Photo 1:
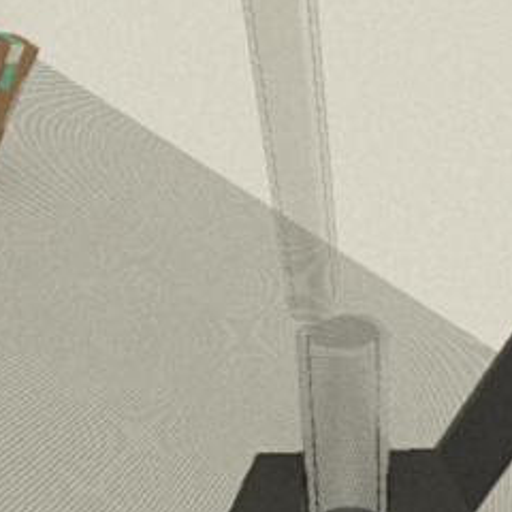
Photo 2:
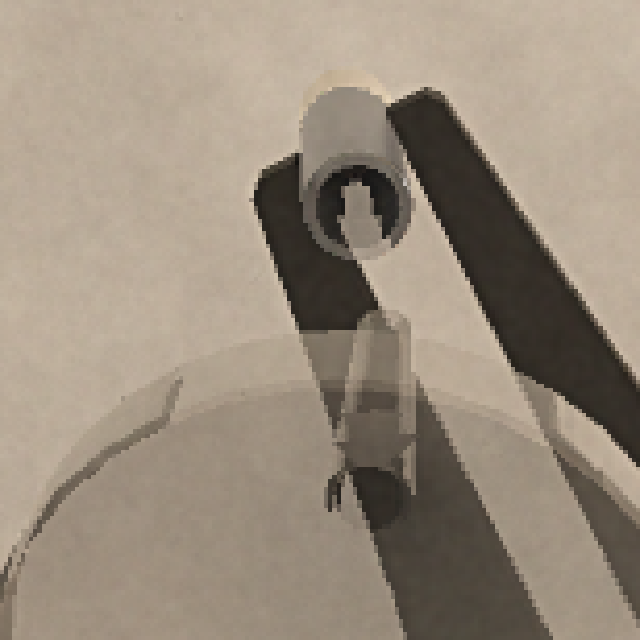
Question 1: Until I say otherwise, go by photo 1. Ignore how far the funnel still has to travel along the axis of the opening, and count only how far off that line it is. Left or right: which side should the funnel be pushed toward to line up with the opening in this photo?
right
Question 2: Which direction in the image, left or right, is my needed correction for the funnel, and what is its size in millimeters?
Right, 3.3 mm
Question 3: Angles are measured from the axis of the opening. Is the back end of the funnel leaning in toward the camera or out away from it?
away
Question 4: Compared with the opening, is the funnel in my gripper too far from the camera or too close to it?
It's too close to the camera.
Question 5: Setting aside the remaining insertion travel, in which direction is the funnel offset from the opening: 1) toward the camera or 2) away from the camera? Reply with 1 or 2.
1
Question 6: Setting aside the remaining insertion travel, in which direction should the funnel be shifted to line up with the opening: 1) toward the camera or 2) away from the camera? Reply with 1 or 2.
2
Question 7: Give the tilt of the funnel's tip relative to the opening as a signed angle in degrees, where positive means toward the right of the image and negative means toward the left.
+4°
